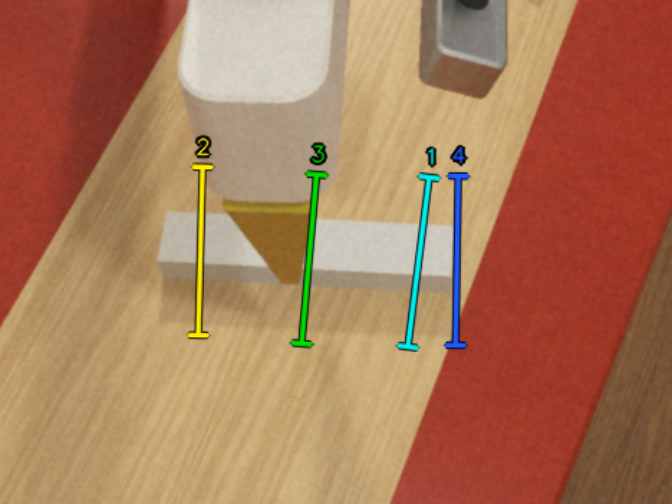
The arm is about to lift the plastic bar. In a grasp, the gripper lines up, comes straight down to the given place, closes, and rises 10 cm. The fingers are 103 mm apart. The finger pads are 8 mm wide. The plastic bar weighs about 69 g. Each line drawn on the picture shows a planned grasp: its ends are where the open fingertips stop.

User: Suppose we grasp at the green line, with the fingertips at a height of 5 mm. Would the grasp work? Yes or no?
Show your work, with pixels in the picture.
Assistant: Open fingertips: (301, 343) and (316, 174)
Way in: clear.
The fingers overlap it by 12 mm from their tips.
Width at the pads: 30 mm
Once gripped, the pads press on it head-on.
Weight: about 69 g
Center of mass: (308, 252), 1 mm horizontally from the middle of where it's gripped
The pads can hold that.
Answer: Yes
